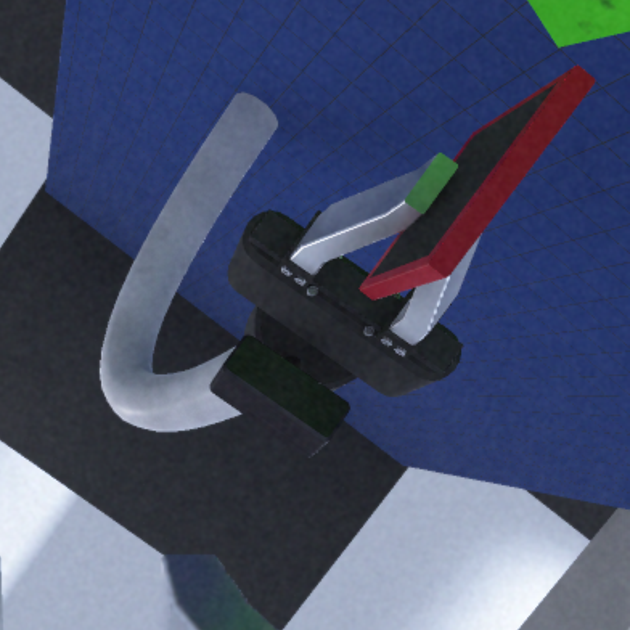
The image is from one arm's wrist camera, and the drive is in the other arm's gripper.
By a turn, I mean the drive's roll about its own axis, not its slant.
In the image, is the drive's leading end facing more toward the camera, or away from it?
toward
